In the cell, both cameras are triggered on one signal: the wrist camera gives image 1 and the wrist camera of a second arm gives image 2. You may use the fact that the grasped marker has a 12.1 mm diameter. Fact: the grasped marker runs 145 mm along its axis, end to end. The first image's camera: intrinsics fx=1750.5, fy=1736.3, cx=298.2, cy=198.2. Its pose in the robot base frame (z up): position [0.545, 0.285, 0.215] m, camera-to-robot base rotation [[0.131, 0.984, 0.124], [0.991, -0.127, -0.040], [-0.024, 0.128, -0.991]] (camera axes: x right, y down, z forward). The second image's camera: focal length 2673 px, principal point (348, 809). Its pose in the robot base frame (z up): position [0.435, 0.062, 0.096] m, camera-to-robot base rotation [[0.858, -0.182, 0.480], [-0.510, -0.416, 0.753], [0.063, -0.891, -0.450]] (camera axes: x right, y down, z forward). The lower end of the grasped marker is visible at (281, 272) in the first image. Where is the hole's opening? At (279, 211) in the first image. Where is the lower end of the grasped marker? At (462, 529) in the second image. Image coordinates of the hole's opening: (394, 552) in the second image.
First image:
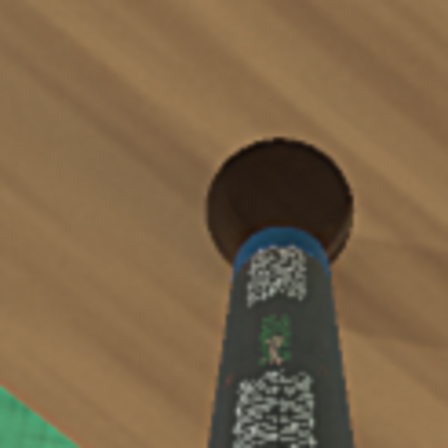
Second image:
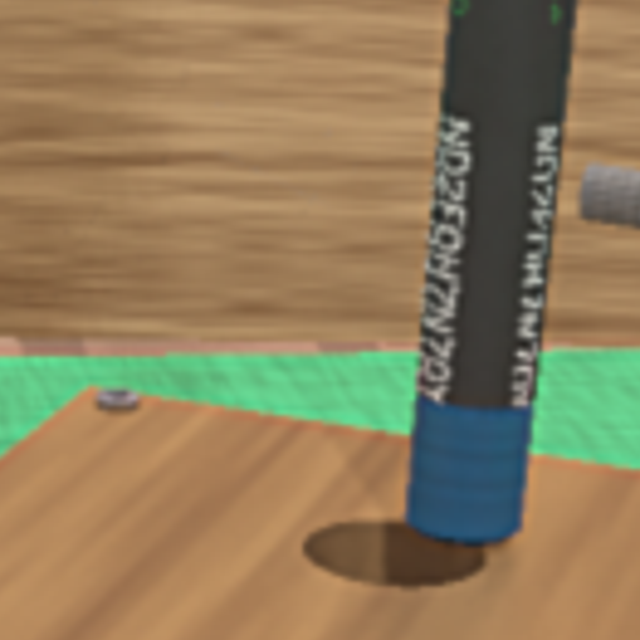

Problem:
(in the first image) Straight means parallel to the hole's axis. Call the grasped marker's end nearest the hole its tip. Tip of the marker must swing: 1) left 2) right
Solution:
2
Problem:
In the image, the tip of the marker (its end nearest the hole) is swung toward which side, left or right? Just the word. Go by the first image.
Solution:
left
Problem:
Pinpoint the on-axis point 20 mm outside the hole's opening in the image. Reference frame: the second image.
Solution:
(409, 361)
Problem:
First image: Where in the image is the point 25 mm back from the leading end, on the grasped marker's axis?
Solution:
(281, 316)
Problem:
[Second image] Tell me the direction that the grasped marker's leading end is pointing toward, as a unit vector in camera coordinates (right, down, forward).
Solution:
[-0.07, 0.91, 0.41]
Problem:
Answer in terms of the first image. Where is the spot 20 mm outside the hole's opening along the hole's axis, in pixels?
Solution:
(273, 235)
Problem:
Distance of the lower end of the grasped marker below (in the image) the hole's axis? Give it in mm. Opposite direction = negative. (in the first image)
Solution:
7.6
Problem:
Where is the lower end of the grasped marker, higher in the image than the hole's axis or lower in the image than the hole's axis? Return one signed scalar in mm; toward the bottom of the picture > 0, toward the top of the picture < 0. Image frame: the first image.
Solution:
7.6
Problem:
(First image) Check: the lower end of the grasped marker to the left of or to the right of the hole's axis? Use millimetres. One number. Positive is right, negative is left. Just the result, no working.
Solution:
0.3
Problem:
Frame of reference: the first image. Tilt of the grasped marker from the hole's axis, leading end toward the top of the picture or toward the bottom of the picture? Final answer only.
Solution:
Up
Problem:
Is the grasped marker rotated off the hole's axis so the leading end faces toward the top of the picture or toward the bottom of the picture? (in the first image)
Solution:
Up
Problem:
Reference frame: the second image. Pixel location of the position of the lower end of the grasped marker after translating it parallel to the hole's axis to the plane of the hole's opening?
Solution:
(461, 544)
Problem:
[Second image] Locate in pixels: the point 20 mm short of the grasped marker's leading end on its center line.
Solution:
(480, 338)
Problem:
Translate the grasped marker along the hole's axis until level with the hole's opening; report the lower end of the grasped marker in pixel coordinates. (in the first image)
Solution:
(282, 270)
